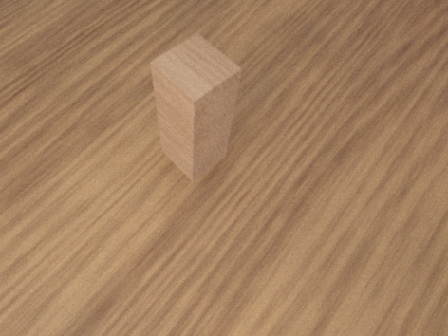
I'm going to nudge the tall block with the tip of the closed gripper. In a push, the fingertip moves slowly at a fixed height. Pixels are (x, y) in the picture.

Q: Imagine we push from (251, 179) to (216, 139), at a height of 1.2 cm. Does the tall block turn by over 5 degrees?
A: Yes
